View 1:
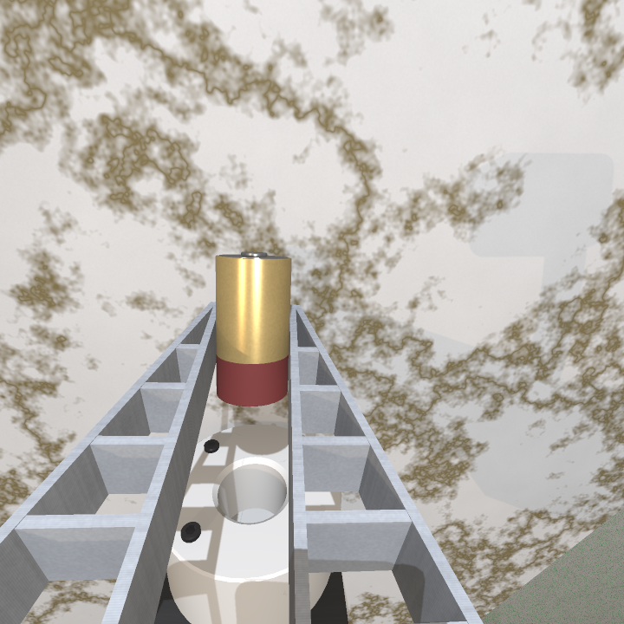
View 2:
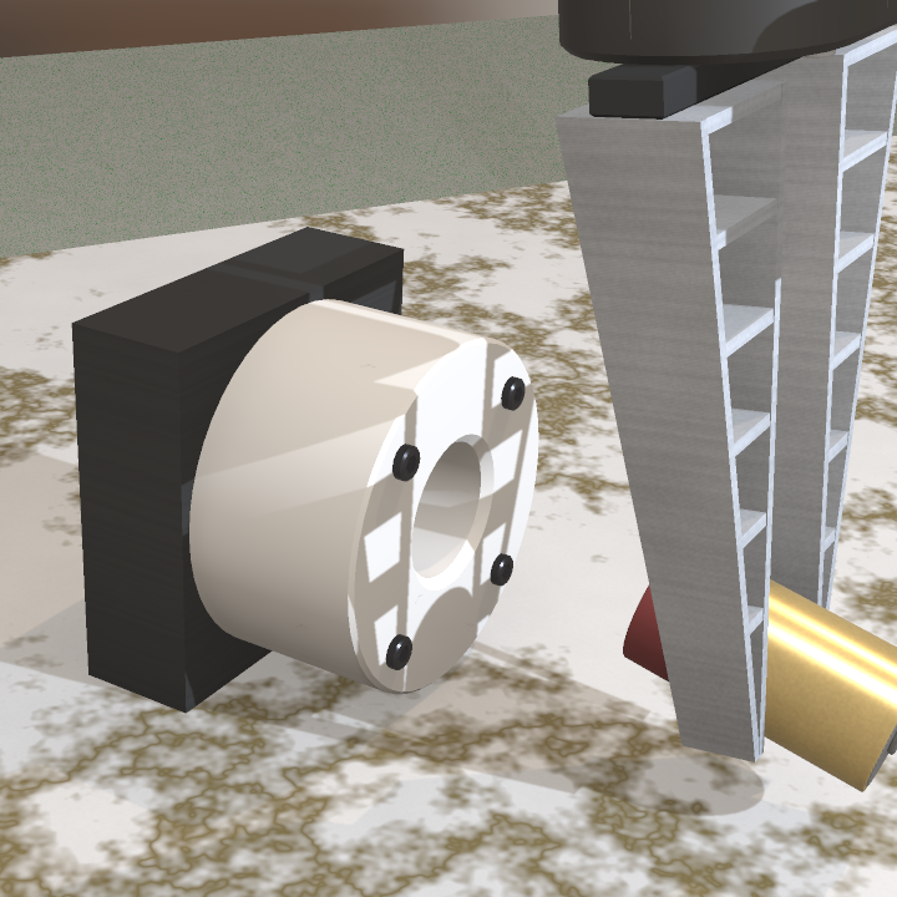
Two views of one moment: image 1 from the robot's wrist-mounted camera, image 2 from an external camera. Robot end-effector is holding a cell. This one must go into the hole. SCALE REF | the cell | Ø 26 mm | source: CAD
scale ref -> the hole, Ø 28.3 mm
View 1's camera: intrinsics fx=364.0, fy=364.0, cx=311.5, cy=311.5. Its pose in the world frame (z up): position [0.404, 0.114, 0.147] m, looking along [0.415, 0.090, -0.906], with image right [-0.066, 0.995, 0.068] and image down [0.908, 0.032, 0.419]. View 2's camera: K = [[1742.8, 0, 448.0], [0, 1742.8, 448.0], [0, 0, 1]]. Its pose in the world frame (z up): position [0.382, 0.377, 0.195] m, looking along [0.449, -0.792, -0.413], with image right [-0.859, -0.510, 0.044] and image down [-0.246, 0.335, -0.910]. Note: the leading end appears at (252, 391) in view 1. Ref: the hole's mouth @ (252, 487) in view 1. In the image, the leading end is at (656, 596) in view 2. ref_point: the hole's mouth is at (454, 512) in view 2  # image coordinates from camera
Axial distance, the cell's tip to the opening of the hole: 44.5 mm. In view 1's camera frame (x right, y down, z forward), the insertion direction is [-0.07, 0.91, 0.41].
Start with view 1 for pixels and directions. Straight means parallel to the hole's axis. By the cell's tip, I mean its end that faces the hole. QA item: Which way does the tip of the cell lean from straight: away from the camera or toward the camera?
The tip leans 14° toward the camera.
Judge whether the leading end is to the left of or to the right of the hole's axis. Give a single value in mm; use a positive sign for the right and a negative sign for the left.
0.0
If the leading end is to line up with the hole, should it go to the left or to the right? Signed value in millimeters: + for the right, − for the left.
0.0
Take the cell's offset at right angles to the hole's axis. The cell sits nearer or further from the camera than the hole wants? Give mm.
Further, 4.8 mm.
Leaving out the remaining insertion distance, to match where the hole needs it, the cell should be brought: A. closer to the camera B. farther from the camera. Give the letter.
A
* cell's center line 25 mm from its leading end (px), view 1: (253, 326)
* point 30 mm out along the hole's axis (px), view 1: (252, 431)
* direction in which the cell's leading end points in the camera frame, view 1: [-0.04, 0.98, 0.19]
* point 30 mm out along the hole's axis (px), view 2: (589, 553)
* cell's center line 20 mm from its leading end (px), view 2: (750, 648)
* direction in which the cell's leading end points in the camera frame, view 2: [-0.83, -0.45, 0.33]
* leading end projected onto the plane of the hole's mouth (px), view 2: (454, 533)
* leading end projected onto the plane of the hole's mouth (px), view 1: (252, 477)
